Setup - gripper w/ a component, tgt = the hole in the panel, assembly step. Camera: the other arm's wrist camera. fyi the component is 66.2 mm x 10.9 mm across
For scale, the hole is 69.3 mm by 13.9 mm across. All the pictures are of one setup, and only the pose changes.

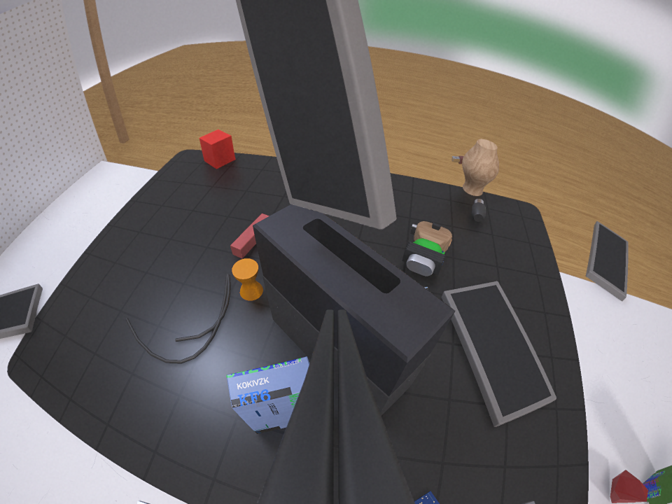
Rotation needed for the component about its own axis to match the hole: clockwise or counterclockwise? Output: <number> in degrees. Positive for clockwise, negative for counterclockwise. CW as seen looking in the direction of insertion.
1

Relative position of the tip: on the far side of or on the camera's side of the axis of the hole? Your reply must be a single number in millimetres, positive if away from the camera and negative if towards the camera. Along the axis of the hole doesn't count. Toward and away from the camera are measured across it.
-7

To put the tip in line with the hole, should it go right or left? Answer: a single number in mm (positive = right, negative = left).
7
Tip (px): [336, 211]

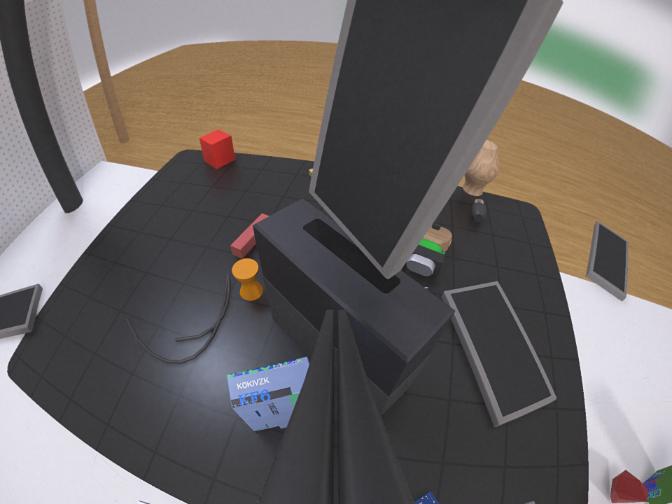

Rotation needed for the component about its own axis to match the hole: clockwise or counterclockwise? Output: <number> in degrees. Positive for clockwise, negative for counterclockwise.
-4

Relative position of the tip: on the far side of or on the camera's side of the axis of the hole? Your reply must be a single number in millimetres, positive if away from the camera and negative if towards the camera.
-1

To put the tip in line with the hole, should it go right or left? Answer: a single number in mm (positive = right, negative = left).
-1
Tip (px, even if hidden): [352, 229]

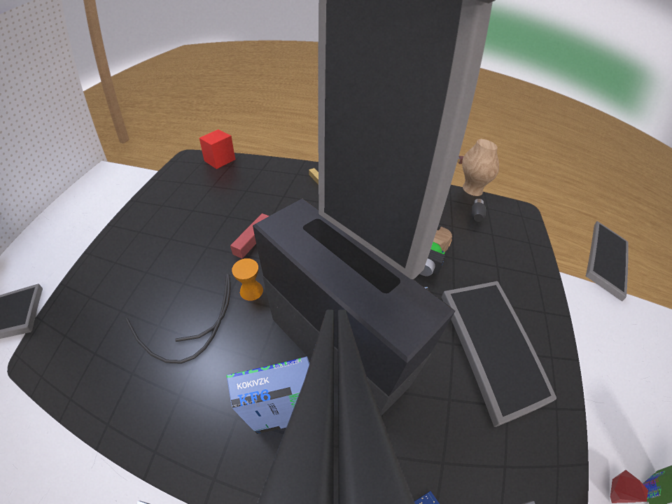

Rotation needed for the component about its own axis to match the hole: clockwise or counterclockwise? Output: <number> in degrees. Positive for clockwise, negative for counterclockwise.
1

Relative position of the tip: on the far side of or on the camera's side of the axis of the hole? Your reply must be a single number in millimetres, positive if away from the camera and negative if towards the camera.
-5

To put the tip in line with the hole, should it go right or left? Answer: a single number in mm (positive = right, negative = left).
-10
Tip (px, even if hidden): [368, 240]

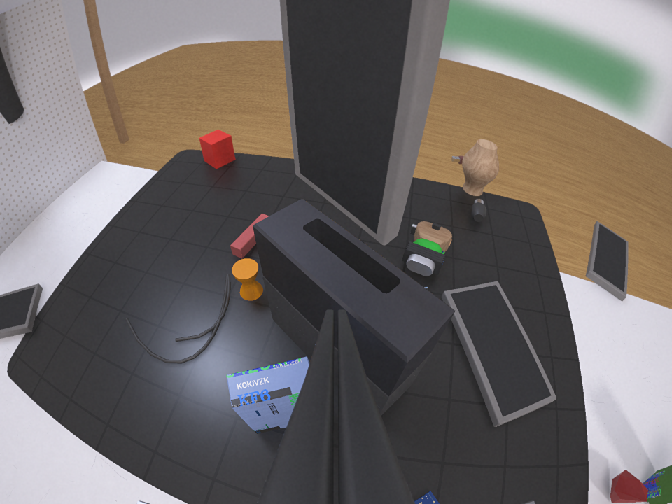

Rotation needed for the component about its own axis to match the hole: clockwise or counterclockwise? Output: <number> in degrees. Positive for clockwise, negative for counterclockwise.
0

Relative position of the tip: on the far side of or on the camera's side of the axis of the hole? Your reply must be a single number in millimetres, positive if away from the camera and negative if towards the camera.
4

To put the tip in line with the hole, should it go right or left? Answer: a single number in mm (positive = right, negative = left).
5
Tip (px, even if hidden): [343, 202]

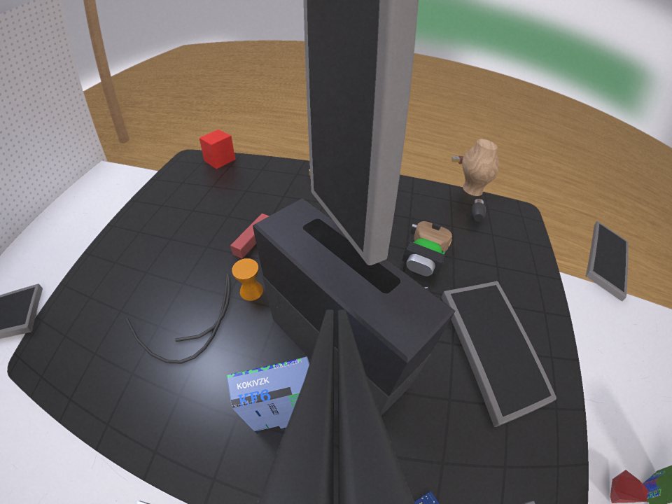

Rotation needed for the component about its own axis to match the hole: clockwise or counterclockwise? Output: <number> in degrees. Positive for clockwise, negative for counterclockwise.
-17

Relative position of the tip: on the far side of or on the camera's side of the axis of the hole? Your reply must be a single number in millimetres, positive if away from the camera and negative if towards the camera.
1

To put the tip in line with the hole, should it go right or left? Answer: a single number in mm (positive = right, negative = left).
3
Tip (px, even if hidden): [345, 222]

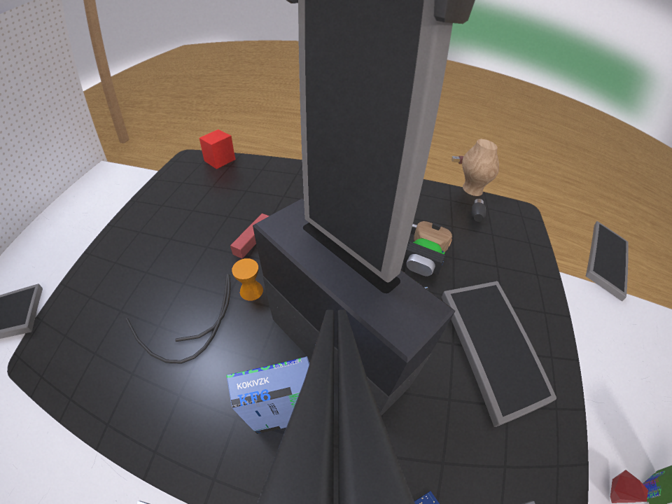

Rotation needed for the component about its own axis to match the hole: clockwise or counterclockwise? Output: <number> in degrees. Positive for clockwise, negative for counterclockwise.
0

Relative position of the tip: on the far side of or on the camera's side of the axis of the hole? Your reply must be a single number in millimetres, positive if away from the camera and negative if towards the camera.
0

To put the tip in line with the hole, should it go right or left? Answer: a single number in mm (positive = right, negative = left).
0
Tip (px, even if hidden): [349, 244]

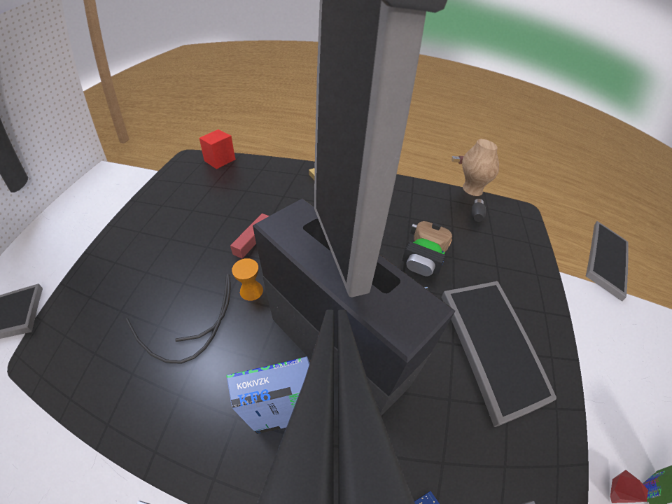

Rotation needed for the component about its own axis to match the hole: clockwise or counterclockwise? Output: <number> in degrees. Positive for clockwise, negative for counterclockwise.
-26

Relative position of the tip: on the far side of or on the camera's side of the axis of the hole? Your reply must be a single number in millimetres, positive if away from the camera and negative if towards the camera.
-6

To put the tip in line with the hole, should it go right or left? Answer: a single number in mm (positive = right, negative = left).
5
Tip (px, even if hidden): [338, 246]

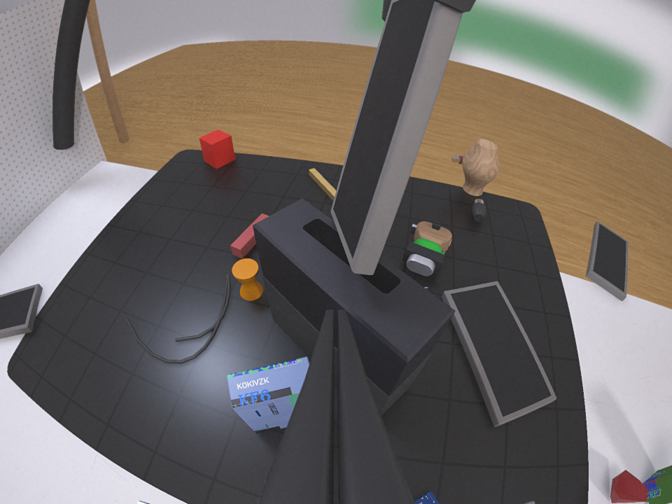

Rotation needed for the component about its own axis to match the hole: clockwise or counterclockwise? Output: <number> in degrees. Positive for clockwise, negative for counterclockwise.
-35

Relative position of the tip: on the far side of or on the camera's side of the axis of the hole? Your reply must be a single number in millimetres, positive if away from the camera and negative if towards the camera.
0

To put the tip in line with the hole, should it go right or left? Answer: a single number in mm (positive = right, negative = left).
0
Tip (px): [348, 239]
